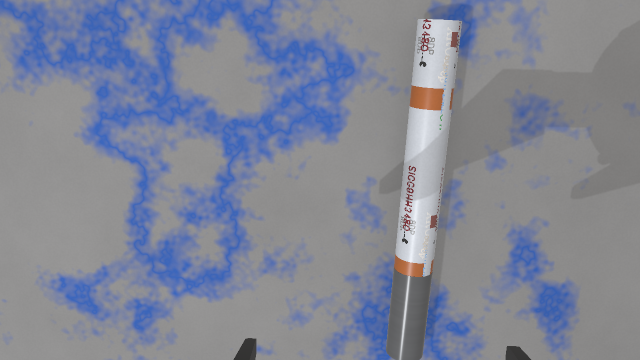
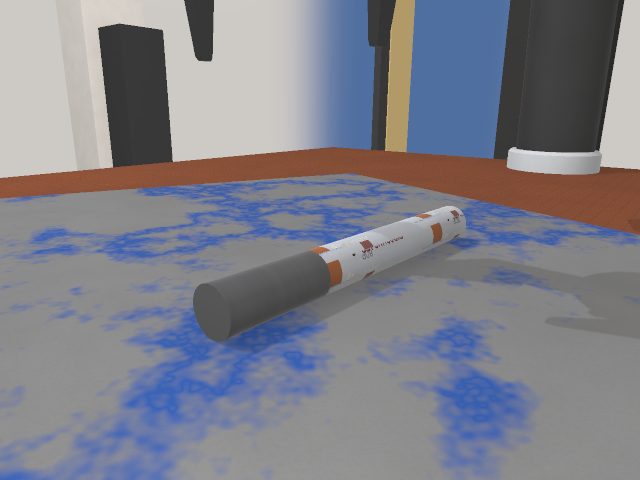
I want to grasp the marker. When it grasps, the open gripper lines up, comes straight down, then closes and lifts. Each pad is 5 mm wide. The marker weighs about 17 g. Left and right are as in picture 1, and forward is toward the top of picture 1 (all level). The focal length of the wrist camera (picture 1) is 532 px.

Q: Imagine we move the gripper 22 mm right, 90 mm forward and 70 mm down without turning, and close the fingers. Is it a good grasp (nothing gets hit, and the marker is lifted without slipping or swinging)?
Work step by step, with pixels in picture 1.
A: Open fingertips: (332, 28) and (529, 32)
Their height above the table: 7 mm
Way in: clear.
The fingers overlap it by 9 mm from their tips.
Width at the pads: 15 mm
Once gripped, the pads press on it head-on.
Weight: about 17 g
Center of mass: (420, 201), 67 mm horizontally from the middle of where it's gripped
The pads can hold that.
Answer: Yes.
